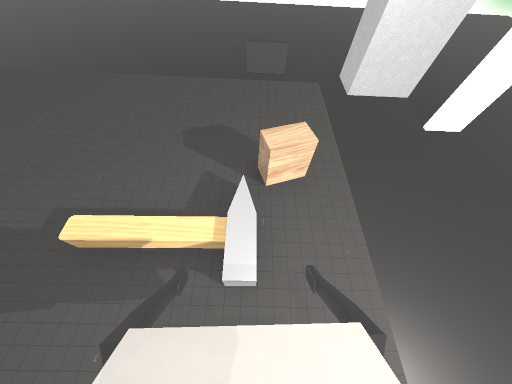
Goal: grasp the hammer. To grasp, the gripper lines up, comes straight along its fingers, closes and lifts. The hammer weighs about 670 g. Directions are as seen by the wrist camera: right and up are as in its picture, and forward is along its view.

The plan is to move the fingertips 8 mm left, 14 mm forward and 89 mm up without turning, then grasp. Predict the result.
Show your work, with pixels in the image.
Open fingertips: (184, 170) and (293, 171)
Their height above the table: 67 mm
Way in: clear.
Between the pads: nothing. They close 47 mm to the side of it.
Answer: The fingers miss it, and close on air.

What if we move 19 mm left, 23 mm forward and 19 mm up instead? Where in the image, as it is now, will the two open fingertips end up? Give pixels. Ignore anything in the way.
(176, 243) and (280, 242)

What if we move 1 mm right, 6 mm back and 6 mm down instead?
(187, 283) and (308, 281)

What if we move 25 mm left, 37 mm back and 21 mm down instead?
(132, 325) and (283, 321)

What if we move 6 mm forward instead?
(190, 270) and (303, 268)

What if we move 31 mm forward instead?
(198, 260) and (297, 258)

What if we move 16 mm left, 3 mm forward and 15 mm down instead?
(171, 288) and (287, 285)

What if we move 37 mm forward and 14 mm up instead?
(200, 244) and (296, 243)
